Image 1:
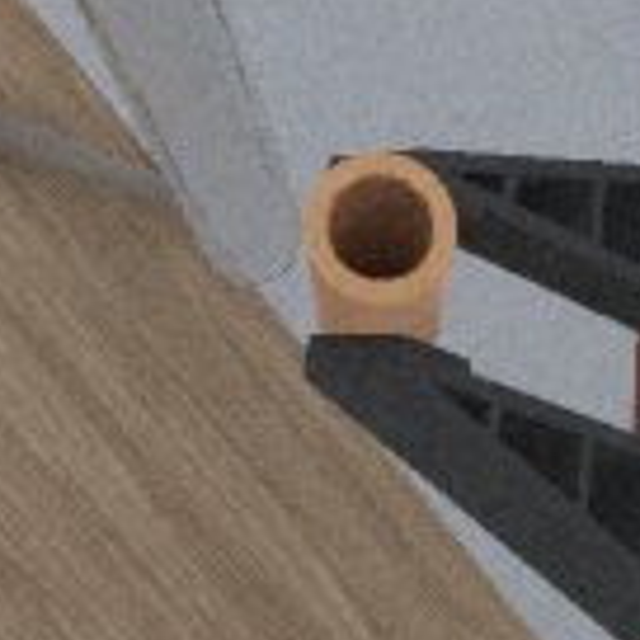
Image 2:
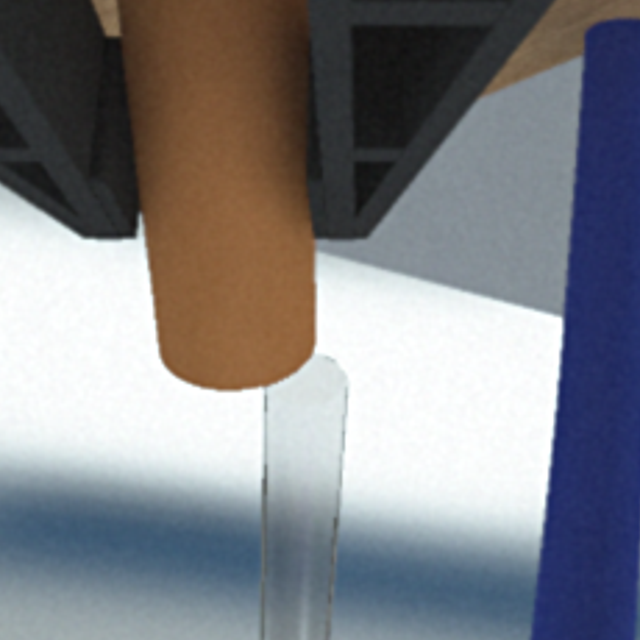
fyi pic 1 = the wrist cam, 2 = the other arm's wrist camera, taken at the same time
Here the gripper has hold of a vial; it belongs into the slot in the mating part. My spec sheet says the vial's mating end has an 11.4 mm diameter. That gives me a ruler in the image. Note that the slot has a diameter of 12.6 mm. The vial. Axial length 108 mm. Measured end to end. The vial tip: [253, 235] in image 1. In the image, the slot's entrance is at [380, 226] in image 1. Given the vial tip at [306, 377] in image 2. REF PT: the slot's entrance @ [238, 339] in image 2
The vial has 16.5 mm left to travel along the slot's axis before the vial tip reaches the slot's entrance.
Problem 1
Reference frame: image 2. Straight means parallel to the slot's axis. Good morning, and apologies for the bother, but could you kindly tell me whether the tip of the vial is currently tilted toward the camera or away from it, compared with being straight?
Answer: Toward

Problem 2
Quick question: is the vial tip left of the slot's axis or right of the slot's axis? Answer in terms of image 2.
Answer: right

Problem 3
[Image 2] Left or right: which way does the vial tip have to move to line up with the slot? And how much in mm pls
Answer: left, 8 mm

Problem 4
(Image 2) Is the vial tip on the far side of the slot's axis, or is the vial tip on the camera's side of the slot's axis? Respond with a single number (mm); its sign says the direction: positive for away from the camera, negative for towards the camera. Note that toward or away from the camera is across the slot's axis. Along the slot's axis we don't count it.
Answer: +12

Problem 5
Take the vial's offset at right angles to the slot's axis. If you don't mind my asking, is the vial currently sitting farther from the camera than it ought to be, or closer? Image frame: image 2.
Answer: farther

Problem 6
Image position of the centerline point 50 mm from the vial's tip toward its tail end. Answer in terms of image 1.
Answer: [176, 54]

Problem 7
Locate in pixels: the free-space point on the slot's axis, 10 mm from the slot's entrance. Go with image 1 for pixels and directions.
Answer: [380, 204]

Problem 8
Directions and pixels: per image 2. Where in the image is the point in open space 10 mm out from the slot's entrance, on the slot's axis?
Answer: [242, 407]

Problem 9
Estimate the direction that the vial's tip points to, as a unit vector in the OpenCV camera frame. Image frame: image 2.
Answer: [0.06, -0.84, -0.54]

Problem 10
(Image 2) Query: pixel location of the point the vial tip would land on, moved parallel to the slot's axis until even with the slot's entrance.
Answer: [303, 274]

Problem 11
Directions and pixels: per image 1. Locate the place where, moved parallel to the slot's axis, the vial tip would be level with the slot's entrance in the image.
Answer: [262, 268]

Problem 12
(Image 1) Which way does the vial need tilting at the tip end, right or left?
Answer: Left

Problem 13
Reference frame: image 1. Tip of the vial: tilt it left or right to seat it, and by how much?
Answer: Left by 4°
